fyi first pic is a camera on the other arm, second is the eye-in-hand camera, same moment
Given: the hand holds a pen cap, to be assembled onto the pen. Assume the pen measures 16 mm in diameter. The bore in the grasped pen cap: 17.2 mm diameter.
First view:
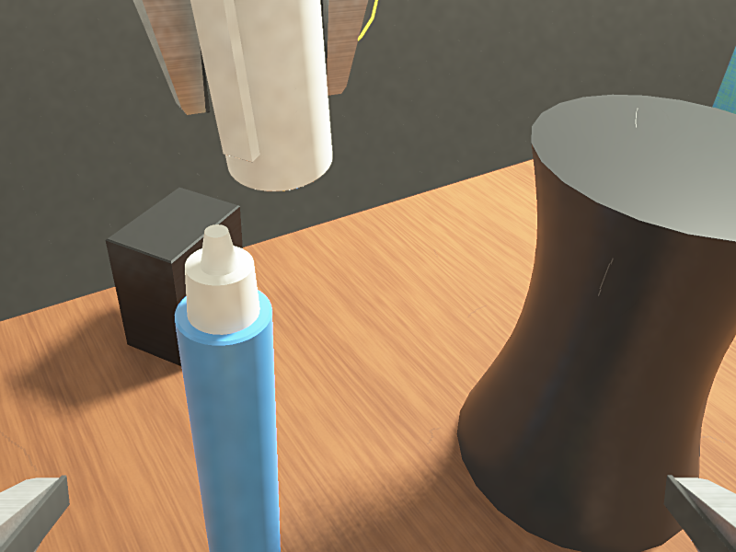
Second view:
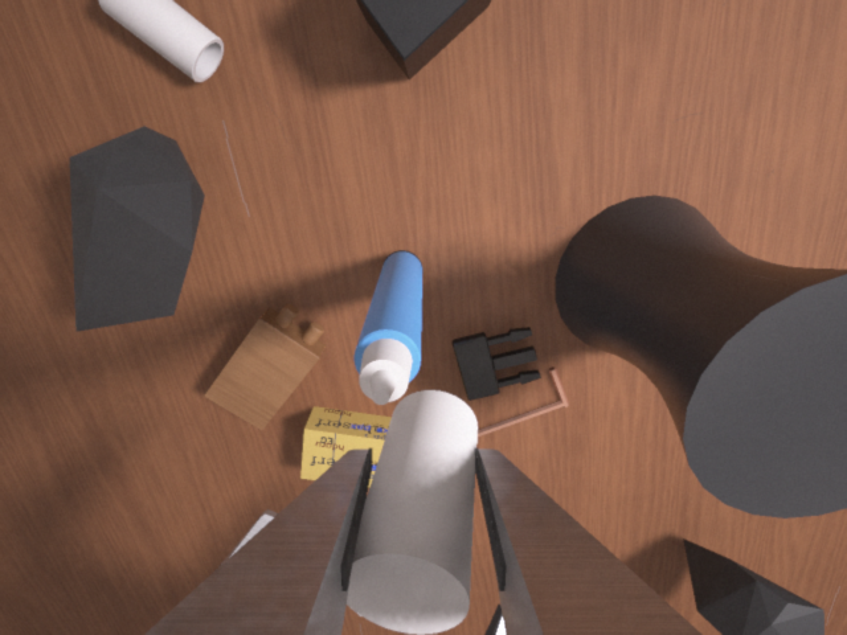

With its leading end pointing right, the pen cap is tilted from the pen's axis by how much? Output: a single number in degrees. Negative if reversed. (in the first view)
6.1
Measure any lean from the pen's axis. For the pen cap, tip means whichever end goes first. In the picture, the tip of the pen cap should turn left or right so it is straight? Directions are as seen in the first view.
left
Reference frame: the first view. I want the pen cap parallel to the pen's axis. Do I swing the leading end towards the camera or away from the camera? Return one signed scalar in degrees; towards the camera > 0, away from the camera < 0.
6.9
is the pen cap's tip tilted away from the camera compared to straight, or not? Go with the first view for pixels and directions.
yes
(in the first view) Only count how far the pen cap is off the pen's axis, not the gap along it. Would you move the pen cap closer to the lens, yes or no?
Yes
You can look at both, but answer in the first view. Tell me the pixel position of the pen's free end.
x=216, y=231
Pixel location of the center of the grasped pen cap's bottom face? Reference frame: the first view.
x=280, y=159
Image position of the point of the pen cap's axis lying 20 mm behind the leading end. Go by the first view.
x=267, y=69
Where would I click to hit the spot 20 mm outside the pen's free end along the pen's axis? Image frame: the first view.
x=208, y=142
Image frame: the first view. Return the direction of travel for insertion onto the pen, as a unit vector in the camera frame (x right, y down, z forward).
[-0.06, 0.80, 0.60]
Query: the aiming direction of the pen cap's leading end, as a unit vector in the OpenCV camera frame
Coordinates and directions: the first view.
[0.03, 0.71, 0.71]
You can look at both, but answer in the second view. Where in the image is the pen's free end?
x=380, y=397
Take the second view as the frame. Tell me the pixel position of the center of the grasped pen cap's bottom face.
x=434, y=424
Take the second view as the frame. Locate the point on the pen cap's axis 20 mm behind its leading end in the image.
x=422, y=489
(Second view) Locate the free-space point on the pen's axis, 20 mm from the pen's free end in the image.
x=372, y=444
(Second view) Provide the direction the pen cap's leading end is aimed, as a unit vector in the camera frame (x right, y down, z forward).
[0.14, -0.45, 0.88]
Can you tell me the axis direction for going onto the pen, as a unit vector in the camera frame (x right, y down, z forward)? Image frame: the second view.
[0.00, -0.38, 0.93]
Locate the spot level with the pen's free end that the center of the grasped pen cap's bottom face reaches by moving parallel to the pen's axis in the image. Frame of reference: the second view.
x=433, y=395
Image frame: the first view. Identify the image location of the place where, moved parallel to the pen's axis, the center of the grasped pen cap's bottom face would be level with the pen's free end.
x=281, y=215
